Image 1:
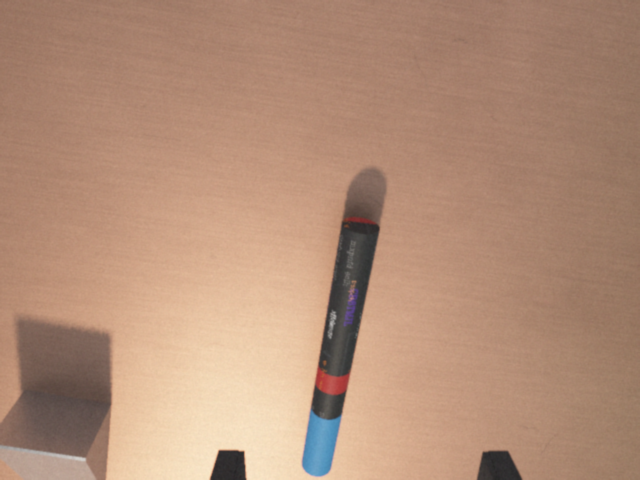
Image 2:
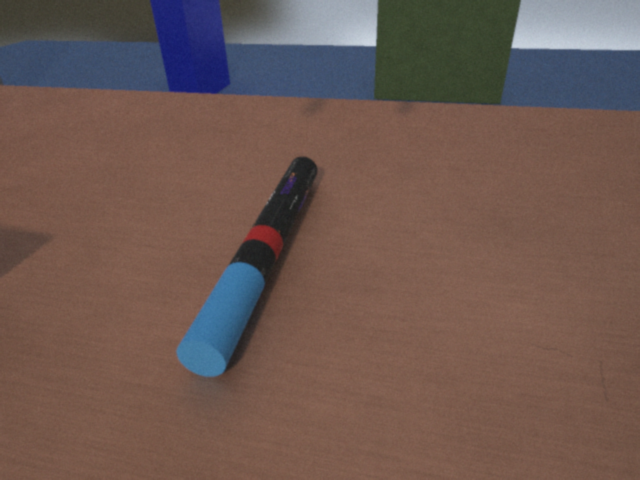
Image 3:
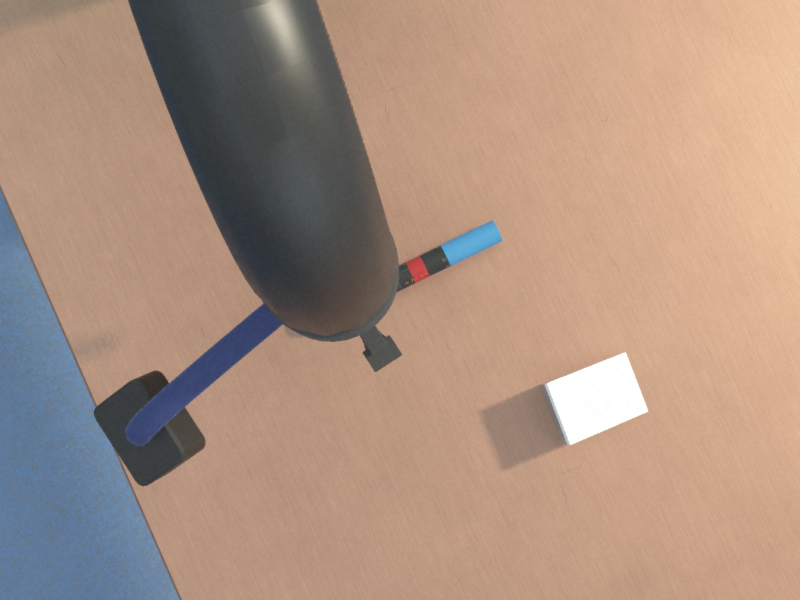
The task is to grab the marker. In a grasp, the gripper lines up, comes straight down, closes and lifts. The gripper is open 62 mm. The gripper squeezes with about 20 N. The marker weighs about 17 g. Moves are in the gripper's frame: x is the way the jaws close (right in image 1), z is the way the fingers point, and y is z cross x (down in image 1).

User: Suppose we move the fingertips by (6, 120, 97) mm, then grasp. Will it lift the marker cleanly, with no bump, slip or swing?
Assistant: No.

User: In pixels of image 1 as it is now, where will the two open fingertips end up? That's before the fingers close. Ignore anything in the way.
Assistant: (291, 470) and (406, 471)

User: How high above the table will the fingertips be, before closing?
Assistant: 7 mm
